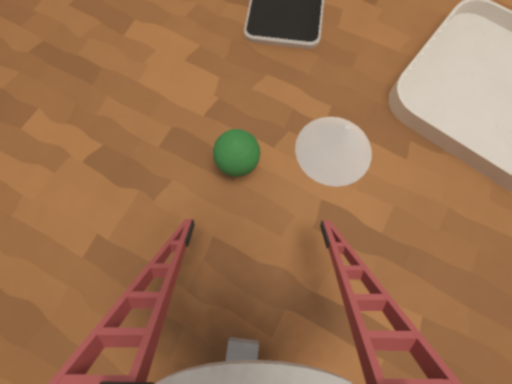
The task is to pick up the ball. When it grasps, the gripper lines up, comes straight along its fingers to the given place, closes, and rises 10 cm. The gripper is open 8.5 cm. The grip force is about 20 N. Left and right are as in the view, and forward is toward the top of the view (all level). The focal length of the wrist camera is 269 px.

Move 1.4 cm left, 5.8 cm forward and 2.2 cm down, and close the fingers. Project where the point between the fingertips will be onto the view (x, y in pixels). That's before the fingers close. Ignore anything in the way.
[240, 157]

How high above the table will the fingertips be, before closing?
1.7 cm

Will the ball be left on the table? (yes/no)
no

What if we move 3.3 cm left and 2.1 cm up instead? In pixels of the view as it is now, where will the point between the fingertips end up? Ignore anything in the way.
[202, 216]

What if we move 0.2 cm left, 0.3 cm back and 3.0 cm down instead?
[254, 232]

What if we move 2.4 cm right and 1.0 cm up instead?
[294, 220]

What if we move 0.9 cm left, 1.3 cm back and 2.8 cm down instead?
[245, 246]

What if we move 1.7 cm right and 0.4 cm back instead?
[282, 229]
